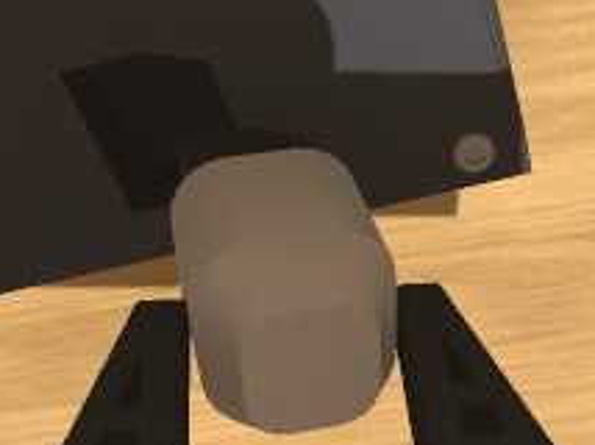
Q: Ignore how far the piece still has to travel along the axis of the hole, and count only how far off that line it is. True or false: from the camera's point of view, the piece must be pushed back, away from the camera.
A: False

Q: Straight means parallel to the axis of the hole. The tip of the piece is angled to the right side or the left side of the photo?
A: It is angled to the left side.

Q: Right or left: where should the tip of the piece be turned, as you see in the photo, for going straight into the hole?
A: right

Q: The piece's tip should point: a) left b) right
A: b

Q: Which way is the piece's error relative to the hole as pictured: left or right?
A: Right

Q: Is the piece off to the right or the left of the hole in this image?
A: The right

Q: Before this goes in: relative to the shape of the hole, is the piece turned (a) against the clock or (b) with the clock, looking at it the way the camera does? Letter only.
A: b

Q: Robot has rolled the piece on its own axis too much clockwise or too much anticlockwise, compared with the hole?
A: clockwise

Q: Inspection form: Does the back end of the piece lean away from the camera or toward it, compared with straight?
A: The back end leans 8° toward the camera.

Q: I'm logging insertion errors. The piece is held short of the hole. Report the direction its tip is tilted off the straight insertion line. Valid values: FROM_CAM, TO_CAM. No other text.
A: FROM_CAM
